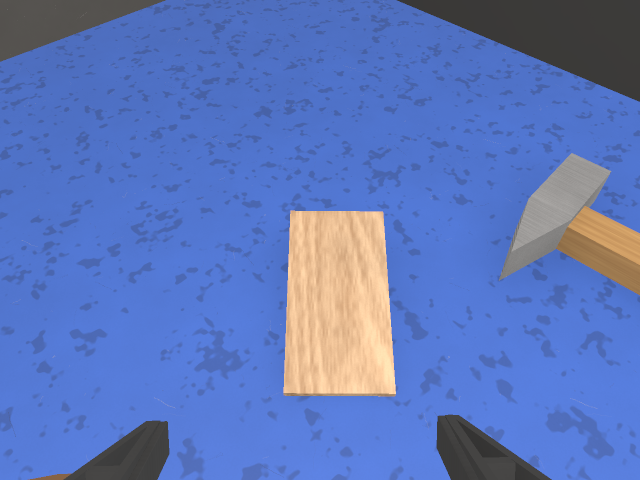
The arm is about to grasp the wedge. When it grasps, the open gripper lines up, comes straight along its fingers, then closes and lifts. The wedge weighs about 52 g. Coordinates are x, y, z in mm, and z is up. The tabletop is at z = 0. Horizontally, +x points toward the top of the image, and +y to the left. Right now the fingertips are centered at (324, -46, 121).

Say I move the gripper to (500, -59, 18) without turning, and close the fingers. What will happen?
It's held firmly, and lifts cleanly.
